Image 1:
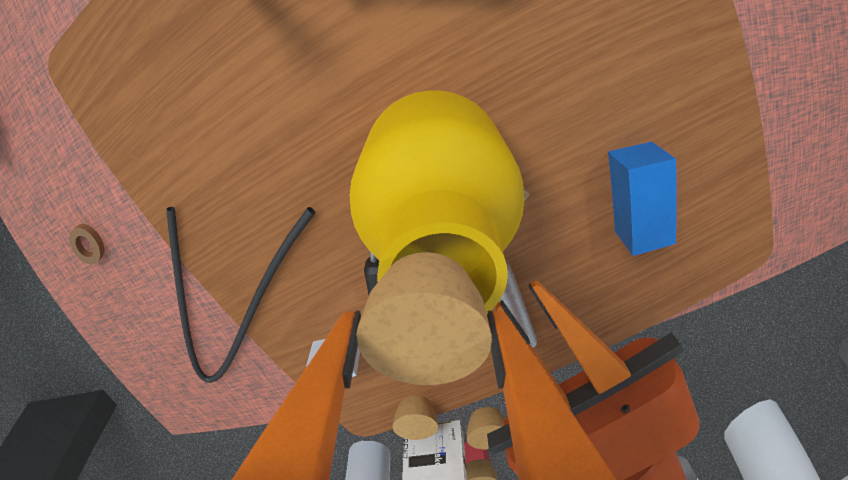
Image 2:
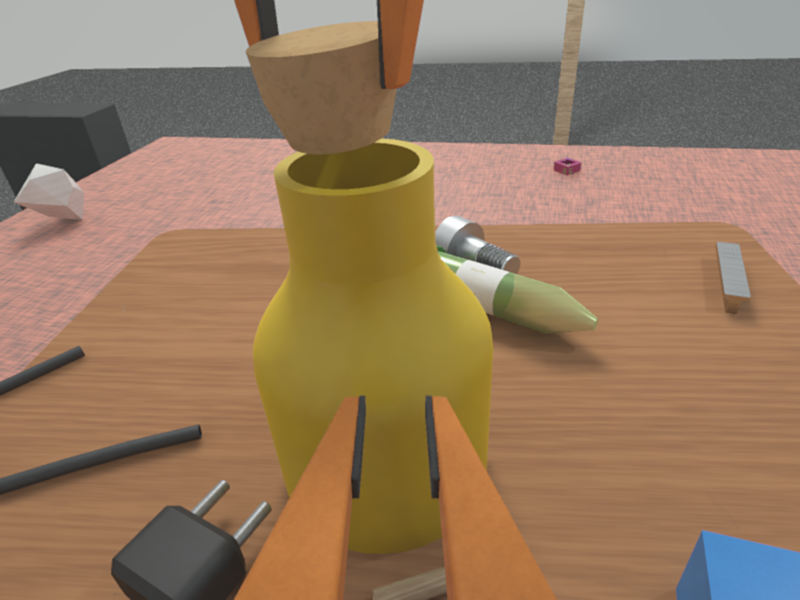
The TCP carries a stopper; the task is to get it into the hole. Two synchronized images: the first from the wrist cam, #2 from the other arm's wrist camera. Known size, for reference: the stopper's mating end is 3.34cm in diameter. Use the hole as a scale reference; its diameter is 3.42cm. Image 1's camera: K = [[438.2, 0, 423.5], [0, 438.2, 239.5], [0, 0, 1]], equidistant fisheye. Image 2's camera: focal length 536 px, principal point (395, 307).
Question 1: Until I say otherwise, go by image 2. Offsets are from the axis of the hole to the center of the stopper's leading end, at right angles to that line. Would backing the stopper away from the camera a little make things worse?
Yes
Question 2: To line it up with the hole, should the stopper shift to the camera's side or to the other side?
the camera's side
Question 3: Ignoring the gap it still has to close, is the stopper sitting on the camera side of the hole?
No
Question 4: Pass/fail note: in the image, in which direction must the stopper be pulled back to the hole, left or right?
Right
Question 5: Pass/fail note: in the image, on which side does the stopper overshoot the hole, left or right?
Left
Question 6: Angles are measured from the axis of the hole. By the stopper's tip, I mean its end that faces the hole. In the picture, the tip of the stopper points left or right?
right
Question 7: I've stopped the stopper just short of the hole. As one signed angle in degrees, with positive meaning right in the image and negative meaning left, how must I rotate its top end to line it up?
4°
